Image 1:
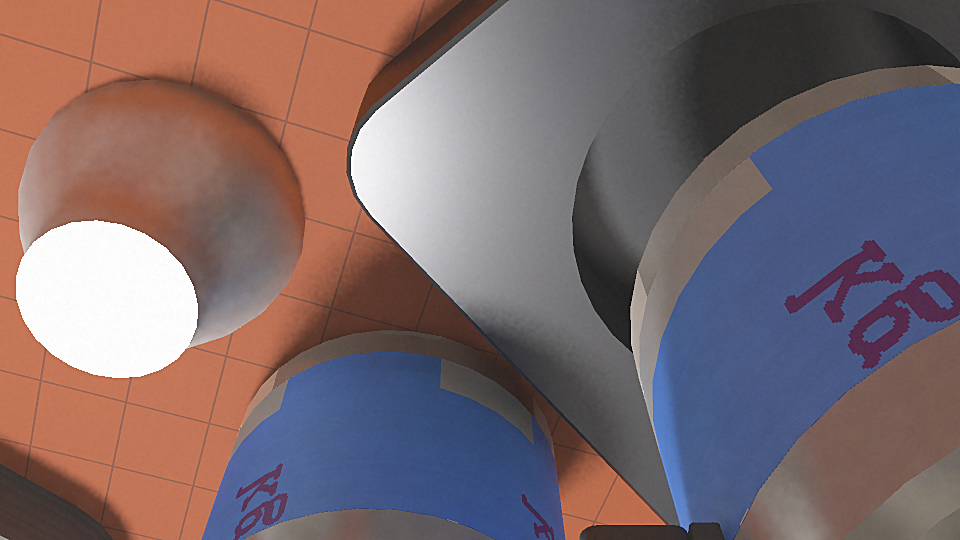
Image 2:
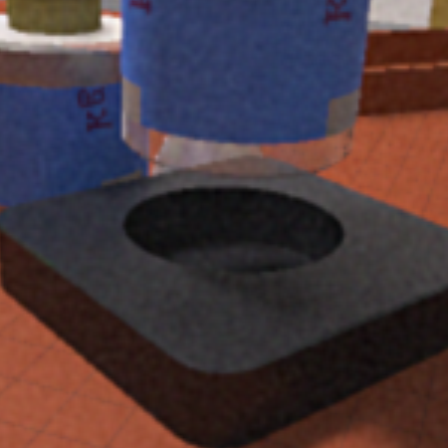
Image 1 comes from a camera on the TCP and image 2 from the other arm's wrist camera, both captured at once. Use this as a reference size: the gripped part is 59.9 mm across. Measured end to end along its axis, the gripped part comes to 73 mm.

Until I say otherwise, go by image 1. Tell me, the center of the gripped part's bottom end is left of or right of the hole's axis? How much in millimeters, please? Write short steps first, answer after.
Leading end at (869, 298), hole at (783, 217)
Gap along the axis ≈ 24.5 mm
Pushed straight in, it lands at (808, 218)
Its miss has a component of 24.8 px right
Scale that way ≈ 6.83 px/mm
Offset = 24.8 / 6.83 = 3.6 mm
=> Right, 3.6 mm
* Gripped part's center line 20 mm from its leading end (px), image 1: (937, 389)
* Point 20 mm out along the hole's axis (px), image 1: (828, 280)
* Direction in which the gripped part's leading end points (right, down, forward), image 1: [-0.02, -0.45, 0.89]
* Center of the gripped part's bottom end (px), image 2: (237, 143)
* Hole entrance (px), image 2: (233, 224)
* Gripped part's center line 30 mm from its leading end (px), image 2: (243, 24)
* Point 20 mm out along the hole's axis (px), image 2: (237, 155)
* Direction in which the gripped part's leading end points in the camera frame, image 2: [-0.04, 0.88, 0.47]
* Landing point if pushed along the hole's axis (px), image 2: (233, 229)
